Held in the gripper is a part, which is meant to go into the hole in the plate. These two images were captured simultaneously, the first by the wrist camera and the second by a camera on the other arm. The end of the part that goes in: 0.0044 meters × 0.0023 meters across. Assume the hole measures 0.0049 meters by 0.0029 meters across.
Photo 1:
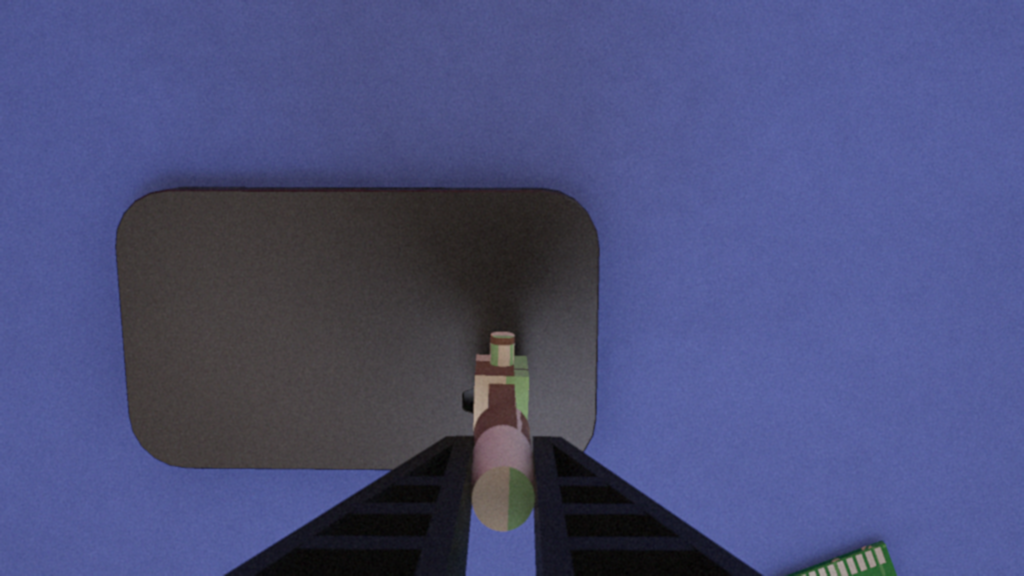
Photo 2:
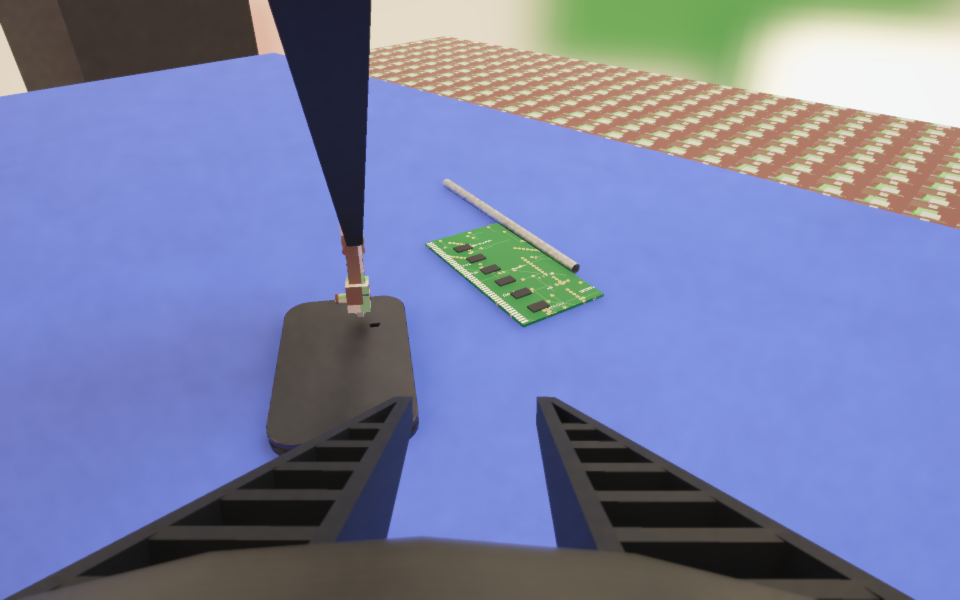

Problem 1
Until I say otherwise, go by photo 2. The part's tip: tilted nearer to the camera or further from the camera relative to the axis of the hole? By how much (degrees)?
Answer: Nearer, 2 degrees
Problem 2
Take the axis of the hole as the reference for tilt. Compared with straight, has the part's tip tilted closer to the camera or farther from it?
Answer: Closer to the camera.
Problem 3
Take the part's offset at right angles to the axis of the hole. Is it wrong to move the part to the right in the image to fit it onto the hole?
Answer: No
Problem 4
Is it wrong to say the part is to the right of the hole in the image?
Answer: Yes
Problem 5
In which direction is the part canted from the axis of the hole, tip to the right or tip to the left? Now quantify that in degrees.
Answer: Left, 1 degree
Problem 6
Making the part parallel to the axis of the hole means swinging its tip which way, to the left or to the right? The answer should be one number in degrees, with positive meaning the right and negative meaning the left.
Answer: +1
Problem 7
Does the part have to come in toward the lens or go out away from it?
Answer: in
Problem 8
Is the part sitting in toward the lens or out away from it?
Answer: out
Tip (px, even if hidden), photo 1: (500, 373)
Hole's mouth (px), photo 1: (470, 401)
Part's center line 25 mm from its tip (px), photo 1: (501, 417)
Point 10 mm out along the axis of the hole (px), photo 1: (466, 417)
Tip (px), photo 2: (360, 315)
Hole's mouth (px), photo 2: (374, 325)
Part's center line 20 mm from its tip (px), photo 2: (356, 277)
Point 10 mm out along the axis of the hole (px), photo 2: (372, 306)
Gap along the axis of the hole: 1.7 mm
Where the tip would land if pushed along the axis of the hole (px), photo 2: (361, 318)
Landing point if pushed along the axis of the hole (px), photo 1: (500, 371)
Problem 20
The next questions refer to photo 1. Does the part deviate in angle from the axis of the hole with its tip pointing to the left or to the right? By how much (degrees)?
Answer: Left, 2 degrees
